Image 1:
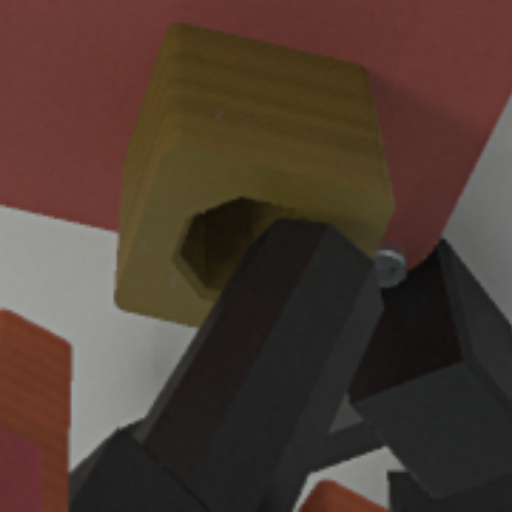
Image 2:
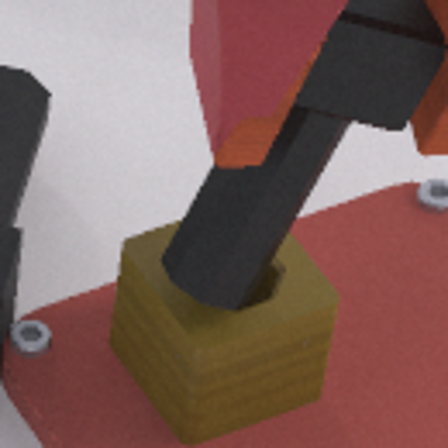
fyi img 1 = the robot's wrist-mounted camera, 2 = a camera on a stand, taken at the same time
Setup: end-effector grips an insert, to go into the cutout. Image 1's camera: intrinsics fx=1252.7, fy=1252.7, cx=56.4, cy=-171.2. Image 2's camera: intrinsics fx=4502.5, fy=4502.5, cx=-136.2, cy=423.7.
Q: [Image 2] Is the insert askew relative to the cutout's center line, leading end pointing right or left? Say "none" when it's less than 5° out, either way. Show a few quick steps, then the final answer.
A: Leading end at [205, 279]
30 mm back along its center line: [304, 103]
If it were straight, that would be at [229, 120]
The difference has a component of 71.8 px right
At about 7.66 px/mm, that's 71.8 / 7.66 = 9.4 mm
Its back end leans asin(9.4 / 30) = 18° that way, so its leading end points left
=> Left

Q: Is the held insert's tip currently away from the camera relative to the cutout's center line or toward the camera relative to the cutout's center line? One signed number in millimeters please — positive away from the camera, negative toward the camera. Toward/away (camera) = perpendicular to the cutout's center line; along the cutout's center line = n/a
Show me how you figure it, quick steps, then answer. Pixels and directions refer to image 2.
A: Image 2: leading end at [205, 279], cutout at [230, 270]
Image 1: leading end at [315, 275], cutout at [249, 255]
Let g be the gap along the axis, d the offset away from image 2's camera, and s the offset to the right in image 2
s ≈ -3.2 mm
In image 2 it looks -1.7 mm out along the axis: 0.7 g + 0.72 d = -1.7
In image 1 it looks 6.1 mm across the axis (right is positive): -0.82 d - 0.57 s = 6.1
Solving: g = 2.9 mm, d = -5.2 mm
=> -5.2

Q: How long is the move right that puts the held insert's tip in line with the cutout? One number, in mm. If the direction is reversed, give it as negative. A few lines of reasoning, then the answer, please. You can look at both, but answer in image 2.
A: Leading end at [205, 279], cutout at [230, 270]
Gap along the axis ≈ 2.9 mm
Pushed straight in, it lands at [202, 294]
Its miss has a component of 23.8 px left
Scale that way ≈ 7.38 px/mm
Offset = 23.8 / 7.38 = 3.2 mm
=> 3.2

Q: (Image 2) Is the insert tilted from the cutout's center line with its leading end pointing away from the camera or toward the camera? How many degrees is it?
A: Toward, 17°

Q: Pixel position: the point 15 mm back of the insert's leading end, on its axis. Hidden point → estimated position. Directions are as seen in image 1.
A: [257, 386]

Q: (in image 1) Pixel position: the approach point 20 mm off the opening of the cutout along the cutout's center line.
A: [259, 435]

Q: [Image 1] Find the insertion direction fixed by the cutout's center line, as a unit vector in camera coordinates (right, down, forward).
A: [0.09, -0.45, 0.89]

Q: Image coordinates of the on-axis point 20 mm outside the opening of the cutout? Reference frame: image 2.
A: [247, 167]

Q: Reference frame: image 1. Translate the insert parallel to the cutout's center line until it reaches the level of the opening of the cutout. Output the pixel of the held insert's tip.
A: [313, 252]
